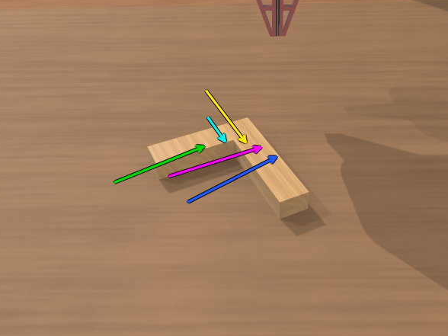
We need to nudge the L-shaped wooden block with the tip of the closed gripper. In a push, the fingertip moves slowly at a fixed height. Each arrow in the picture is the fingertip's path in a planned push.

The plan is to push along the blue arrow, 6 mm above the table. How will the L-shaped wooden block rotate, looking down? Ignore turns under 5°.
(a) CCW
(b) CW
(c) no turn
a

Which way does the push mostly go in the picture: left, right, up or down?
right

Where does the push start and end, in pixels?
From (188, 201) to (275, 157)
